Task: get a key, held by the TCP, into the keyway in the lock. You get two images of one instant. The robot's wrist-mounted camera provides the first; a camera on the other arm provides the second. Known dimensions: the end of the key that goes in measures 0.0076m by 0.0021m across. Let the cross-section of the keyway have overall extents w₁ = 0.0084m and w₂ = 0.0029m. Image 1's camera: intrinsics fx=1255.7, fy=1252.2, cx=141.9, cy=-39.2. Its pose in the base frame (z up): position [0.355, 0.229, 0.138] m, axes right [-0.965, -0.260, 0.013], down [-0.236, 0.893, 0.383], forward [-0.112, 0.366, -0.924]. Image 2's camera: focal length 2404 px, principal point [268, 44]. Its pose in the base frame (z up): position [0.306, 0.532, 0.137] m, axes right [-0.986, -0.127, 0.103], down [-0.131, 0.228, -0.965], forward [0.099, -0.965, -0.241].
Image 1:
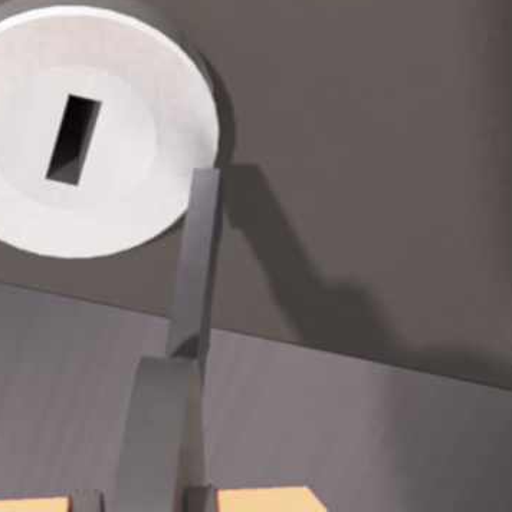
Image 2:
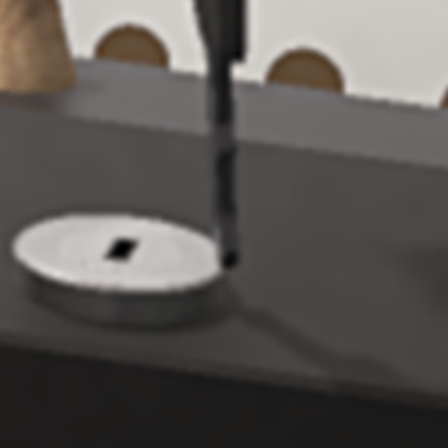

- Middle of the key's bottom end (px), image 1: [211, 183]
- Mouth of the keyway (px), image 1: [73, 140]
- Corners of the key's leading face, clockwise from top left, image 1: [197, 171], [223, 172], [224, 194], [198, 193]
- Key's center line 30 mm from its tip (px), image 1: [171, 485]
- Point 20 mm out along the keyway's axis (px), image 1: [62, 293]
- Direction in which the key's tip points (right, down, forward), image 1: [0.13, -0.47, 0.87]
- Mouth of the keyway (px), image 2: [121, 249]
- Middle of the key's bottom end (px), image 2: [226, 263]
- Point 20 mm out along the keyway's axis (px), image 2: [138, 77]
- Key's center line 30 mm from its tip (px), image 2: [218, 8]
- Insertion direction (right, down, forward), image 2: [-0.10, 0.96, 0.24]
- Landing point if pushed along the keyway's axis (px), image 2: [226, 267]
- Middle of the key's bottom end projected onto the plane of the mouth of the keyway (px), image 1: [210, 180]
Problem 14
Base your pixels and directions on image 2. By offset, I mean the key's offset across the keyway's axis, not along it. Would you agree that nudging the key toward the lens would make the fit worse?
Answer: Yes
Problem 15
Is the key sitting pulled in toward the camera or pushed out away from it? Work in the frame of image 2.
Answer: Pulled in toward the camera, 2.4 mm.
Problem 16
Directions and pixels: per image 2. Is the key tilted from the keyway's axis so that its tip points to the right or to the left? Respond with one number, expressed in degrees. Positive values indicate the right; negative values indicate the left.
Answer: 7.4
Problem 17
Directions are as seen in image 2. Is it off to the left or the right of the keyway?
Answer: right
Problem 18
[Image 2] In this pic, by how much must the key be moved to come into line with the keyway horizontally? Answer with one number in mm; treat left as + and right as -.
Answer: +11.7 mm
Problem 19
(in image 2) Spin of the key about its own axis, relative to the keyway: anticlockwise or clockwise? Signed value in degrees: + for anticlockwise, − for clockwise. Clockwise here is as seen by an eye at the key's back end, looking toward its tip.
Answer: 18.0
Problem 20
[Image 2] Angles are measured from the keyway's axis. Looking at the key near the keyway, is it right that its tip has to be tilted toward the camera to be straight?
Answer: Yes
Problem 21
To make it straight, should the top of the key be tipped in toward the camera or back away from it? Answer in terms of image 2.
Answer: It should be tipped 7.0 degrees back away from the camera.
